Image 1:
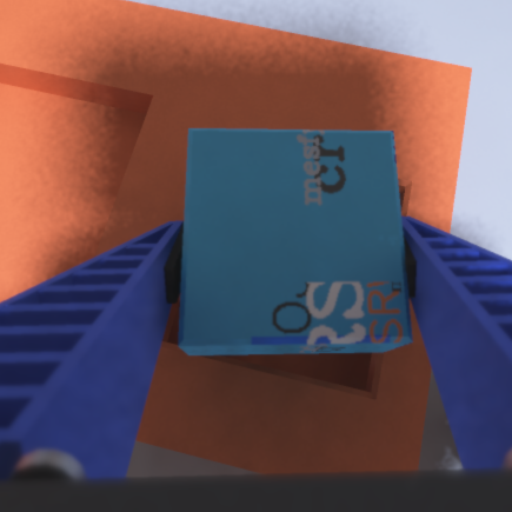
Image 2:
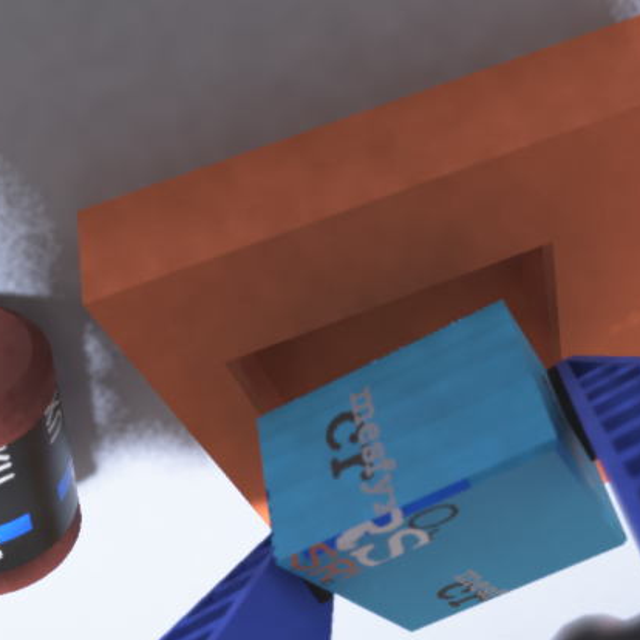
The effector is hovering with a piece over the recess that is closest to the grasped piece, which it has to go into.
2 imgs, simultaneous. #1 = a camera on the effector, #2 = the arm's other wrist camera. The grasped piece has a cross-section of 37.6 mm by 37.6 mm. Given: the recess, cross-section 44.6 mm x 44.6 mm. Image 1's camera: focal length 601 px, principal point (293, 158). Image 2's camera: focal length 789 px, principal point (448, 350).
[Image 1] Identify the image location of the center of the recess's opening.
(287, 258)
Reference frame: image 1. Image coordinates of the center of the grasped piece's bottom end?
(285, 258)
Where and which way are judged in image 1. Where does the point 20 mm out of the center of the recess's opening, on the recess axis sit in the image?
(286, 232)
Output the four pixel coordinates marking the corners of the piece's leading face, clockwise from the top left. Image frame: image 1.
(200, 175), (365, 177), (377, 347), (194, 350)
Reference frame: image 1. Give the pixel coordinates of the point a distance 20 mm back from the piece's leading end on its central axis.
(293, 233)
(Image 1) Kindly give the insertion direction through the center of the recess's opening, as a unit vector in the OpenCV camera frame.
[0.00, 0.39, 0.92]
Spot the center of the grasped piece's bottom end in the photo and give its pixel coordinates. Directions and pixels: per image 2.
(431, 415)
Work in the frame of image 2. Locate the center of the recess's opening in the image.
(423, 395)
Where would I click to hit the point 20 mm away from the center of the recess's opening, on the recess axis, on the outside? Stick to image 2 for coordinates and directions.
(465, 502)
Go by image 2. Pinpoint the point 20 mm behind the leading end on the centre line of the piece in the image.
(465, 533)
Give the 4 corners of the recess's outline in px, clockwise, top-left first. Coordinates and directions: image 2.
(235, 364), (545, 250), (560, 417), (329, 507)
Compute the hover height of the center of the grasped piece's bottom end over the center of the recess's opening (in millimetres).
5.0 mm
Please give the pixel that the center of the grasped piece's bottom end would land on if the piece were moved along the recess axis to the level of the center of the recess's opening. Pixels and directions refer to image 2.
(421, 391)
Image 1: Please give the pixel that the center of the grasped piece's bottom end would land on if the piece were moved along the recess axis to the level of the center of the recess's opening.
(285, 263)
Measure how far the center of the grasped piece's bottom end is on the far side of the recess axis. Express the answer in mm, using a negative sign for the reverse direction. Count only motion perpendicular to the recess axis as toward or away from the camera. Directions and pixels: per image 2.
-1.3
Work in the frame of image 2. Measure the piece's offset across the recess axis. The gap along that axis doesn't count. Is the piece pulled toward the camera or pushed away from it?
pulled
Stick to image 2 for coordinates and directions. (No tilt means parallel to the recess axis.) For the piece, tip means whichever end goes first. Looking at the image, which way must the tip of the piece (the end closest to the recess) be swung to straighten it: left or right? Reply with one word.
left
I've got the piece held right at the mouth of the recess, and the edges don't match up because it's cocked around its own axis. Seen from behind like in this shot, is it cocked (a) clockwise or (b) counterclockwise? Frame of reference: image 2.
b
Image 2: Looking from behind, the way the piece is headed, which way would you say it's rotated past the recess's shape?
Counterclockwise.
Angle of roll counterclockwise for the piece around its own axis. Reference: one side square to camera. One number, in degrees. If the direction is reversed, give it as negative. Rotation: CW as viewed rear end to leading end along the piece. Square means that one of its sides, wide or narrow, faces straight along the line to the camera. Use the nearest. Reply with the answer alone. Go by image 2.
15.7
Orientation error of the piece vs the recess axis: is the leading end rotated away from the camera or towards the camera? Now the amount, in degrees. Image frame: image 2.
0.0 degrees
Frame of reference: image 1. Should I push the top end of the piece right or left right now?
Left
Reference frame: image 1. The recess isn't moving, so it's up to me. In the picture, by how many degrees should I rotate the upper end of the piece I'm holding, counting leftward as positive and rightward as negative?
4.6°
